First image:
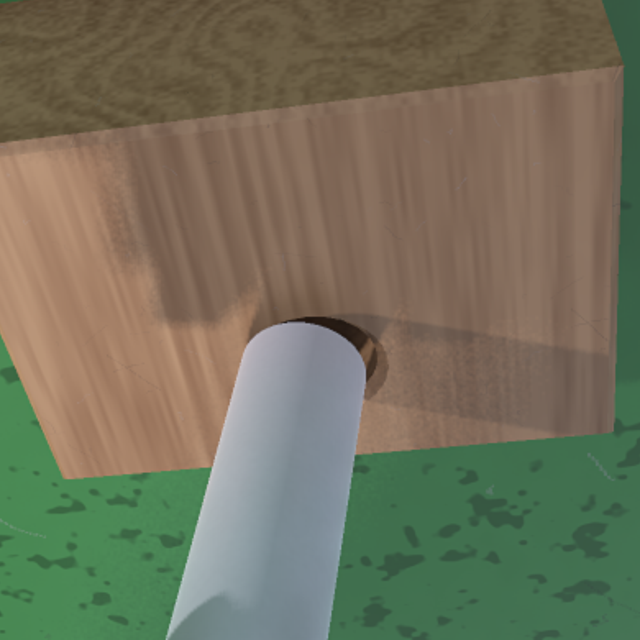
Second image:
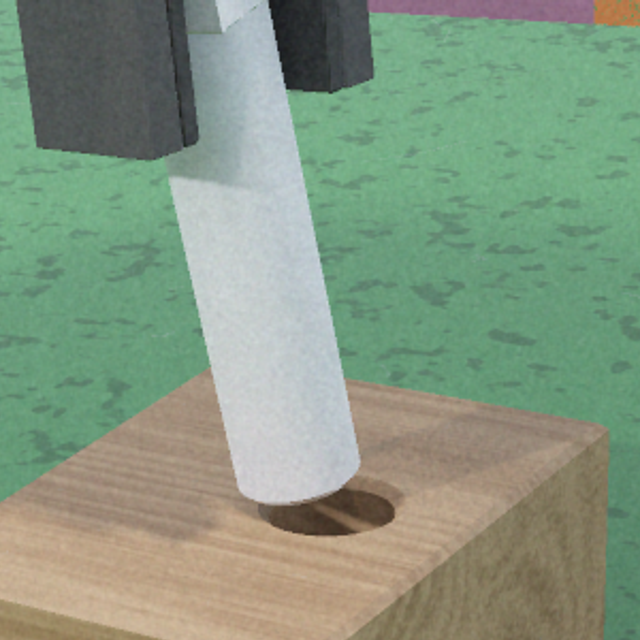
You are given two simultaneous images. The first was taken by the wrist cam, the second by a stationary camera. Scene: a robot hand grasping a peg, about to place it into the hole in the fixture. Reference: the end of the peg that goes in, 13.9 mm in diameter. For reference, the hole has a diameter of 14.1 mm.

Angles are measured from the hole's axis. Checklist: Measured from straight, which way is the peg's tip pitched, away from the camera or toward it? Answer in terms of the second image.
The tip is pitched 3° away from the camera.
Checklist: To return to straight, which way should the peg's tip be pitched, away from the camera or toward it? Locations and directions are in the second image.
The tip should be pitched 3° toward the camera.
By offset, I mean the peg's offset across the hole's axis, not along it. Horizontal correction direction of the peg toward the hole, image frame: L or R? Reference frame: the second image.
R
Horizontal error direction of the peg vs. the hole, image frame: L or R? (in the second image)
L
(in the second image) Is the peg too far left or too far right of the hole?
left
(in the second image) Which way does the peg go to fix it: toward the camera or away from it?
Toward the camera, 1 mm.
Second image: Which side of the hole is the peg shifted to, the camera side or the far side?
The far side, 1 mm.
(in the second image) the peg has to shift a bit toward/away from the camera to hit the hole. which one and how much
toward, 1 mm
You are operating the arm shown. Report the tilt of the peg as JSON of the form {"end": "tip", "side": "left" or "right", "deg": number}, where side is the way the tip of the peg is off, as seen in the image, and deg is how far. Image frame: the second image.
{"end": "tip", "side": "right", "deg": 9}
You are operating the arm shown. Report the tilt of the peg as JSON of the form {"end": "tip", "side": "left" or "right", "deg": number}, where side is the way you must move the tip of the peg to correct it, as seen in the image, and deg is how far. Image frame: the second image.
{"end": "tip", "side": "left", "deg": 9}
